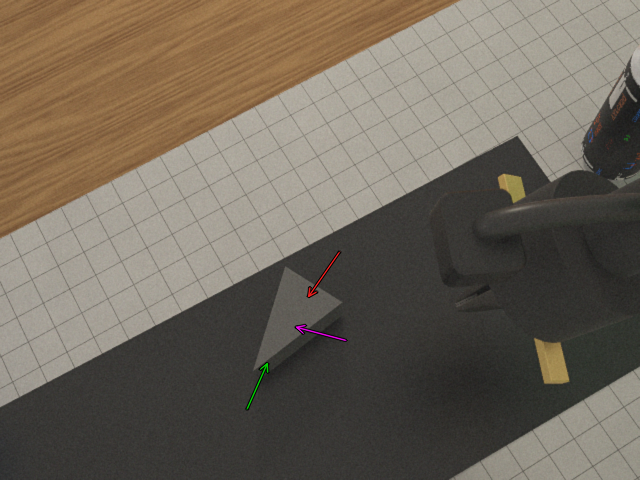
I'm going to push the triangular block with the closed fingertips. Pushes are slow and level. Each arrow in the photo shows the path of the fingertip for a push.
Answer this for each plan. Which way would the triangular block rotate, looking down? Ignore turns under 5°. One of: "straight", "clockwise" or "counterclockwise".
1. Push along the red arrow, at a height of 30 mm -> straight
